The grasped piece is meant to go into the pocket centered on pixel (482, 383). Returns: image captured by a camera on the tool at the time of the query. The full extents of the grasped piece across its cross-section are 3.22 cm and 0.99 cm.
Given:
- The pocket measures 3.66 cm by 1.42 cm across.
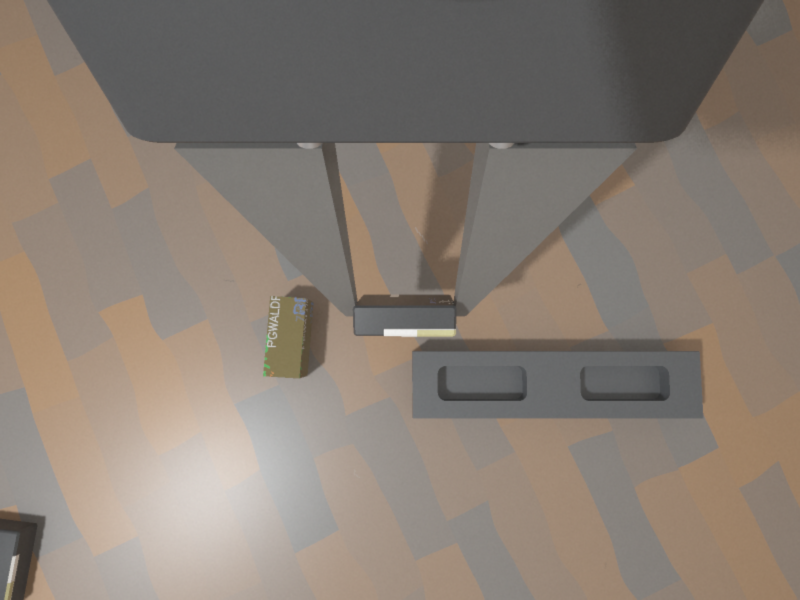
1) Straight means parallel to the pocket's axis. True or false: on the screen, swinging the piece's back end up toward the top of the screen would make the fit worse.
False

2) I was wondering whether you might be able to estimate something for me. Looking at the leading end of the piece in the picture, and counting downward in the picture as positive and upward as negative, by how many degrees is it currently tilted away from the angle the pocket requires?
-16°

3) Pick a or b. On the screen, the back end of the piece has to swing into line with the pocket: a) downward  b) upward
b

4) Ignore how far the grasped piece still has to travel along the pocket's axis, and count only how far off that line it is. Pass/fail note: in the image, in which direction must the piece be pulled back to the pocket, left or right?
Right

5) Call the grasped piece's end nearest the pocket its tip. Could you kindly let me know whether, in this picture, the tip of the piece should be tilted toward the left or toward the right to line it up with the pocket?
The tip should be tilted toward the left.

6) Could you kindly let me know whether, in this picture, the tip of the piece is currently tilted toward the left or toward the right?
The tip is tilted toward the right.

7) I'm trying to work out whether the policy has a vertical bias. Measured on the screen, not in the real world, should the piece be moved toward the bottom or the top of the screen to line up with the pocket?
Bottom
